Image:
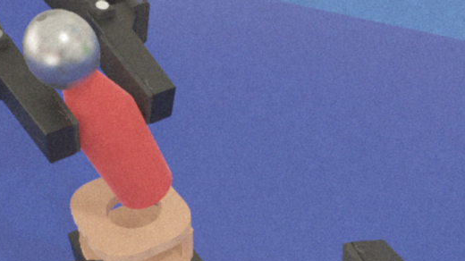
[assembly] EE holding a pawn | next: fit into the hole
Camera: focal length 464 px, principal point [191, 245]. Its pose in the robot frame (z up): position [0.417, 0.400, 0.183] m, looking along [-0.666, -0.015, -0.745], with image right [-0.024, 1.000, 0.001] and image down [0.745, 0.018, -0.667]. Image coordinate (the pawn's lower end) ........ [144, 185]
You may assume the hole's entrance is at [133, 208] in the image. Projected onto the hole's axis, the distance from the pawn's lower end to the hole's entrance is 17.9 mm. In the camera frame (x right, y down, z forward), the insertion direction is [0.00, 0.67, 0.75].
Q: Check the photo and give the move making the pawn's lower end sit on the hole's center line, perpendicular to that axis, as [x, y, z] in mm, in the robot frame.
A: [-4.9, -6.4, 0.0]

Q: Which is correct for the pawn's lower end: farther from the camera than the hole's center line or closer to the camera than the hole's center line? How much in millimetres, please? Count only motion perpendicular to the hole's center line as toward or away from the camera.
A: closer, 5.9 mm

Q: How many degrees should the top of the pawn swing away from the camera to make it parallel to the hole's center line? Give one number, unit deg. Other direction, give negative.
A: 9

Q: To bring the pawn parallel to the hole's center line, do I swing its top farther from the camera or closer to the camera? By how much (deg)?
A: farther, 9°

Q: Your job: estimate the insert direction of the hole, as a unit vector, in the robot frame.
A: [0.00, 0.00, -1.00]

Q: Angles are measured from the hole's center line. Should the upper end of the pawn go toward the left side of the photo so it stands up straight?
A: No

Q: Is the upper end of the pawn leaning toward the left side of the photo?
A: Yes

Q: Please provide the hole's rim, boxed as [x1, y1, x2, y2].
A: [105, 189, 161, 228]

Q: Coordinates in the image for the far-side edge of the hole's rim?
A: [132, 189]

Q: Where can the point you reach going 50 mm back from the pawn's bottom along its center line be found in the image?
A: [88, 93]

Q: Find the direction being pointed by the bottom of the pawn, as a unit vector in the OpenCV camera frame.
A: [0.28, 0.49, 0.83]

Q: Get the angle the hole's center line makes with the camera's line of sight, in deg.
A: 47°

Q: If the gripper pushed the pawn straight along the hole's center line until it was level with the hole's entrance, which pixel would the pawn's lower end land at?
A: [147, 216]
